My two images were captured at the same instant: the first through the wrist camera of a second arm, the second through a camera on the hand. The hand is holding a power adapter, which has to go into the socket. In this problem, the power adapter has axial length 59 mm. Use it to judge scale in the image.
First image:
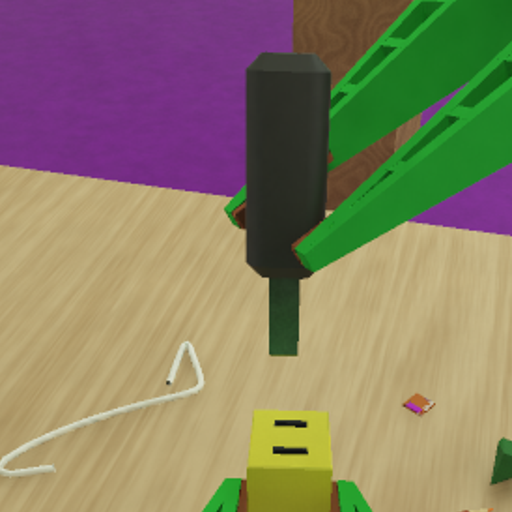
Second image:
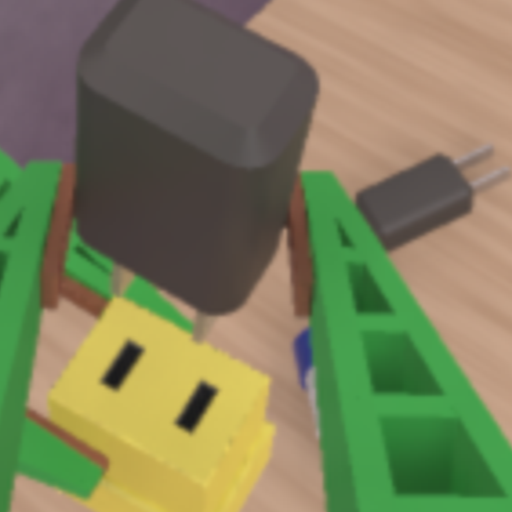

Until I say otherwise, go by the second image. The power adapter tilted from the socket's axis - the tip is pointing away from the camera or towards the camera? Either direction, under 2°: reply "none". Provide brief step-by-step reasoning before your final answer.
Tip at (167, 302)
50 mm back along its center line: (194, 104)
If it were straight, that would be at (172, 93)
The difference has a component of 10.1 px towards the camera
At about 7.61 px/mm, that's 10.1 / 7.61 = 1.3 mm
Its rear end leans asin(1.3 / 50) = 1° that way, so its tip points away from the camera
Answer: none
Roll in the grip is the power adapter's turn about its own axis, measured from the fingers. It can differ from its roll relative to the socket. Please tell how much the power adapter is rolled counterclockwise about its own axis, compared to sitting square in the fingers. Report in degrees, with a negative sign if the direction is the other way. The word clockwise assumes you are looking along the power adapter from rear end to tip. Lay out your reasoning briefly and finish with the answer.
Across its tip, its midline runs from (122, 276) to (212, 328)
Square in the fingers, that would run from (114, 299) to (219, 304)
So it's rolled about 29° clockwise
Answer: -29
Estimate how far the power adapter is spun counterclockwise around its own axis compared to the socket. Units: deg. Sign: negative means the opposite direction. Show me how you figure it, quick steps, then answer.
Across its tip, its midline runs from (122, 276) to (212, 328)
Matched to the socket, that would run from (122, 276) to (212, 327)
So it's rolled about 0°
Answer: 0
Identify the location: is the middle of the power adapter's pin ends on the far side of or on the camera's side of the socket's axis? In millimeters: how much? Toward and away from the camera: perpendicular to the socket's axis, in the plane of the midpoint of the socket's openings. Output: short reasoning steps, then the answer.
The second image: tip at (167, 302), socket at (159, 385)
The first image: tip at (284, 345), socket at (290, 436)
Let g be the gap along the axis, d the offset away from the second image's camera, and s the offset to the right in the second image
s ≈ 0.8 mm
In the second image it looks 11.0 mm out along the axis: 0.4 g + 0.92 d = 11.0
In the first image it looks 20.3 mm out along the axis: 0.86 g - 0.25 d + 0.44 s = 20.3
Solving: g = 23.7 mm, d = 1.7 mm
Answer: Far side, 1.7 mm
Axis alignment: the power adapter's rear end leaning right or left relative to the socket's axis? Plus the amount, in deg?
Right, 3°
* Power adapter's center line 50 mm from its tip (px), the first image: (288, 104)
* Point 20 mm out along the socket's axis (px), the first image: (292, 359)
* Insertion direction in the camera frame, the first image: [-0.03, 0.88, 0.47]
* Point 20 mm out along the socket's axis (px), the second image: (160, 325)
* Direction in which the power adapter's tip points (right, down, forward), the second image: [-0.10, 0.59, 0.80]
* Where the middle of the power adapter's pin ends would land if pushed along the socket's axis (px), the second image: (165, 374)
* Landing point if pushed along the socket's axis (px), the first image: (282, 436)
